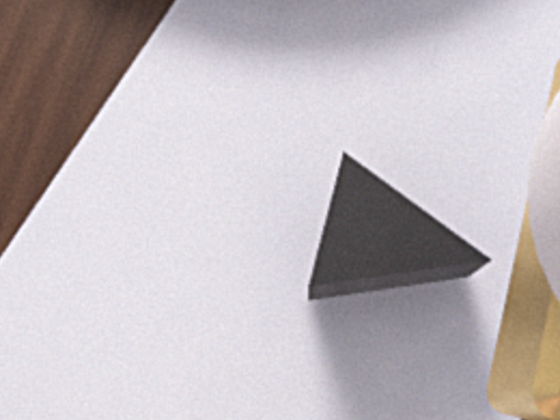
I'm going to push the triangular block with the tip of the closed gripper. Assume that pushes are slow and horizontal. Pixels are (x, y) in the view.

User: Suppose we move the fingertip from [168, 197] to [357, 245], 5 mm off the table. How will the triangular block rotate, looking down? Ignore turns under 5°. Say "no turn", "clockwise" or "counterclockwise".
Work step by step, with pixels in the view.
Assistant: In the view, it goes mostly right.
The center of mass is at [376, 242]. Projected to the push's height, it's at [373, 249].
The push's line passes through the center of mass.
Pushing right, through the center of mass, slides it with almost no turn.
Answer: no turn
